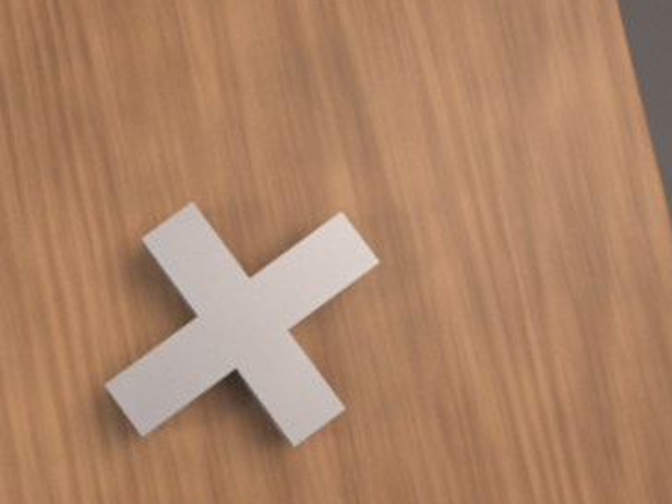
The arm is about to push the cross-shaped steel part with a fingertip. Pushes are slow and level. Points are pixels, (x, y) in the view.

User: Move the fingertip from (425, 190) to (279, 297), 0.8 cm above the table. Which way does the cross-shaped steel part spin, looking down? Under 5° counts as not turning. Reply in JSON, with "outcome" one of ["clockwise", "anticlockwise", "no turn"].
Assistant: {"outcome": "no turn"}
